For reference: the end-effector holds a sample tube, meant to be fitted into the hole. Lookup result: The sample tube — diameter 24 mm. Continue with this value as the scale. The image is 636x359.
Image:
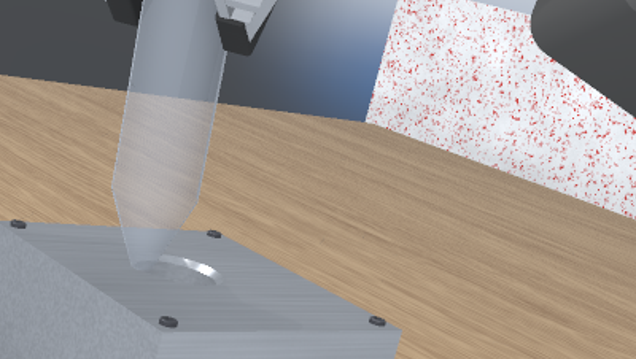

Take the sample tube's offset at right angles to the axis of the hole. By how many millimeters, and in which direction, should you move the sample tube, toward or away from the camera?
33.6 mm away from the camera
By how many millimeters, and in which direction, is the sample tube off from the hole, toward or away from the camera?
33.6 mm toward the camera
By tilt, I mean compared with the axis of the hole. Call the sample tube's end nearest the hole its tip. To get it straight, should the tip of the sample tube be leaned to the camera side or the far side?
Lean it 5° to the camera side.
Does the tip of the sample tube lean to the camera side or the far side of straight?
It leans to the far side, by 5°.
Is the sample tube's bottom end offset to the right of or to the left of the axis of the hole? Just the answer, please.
left
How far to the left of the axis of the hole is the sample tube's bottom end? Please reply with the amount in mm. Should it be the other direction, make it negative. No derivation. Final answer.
10.0
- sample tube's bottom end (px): [141, 266]
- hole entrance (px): [176, 268]
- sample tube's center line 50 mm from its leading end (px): [173, 92]
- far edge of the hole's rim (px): [178, 258]
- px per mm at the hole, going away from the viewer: 0.8
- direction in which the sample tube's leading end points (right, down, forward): [-0.18, 0.92, 0.34]
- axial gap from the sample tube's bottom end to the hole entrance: 7.1 mm
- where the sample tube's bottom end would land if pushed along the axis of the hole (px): [136, 290]
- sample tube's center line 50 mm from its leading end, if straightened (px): [181, 91]
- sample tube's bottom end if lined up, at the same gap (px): [181, 246]
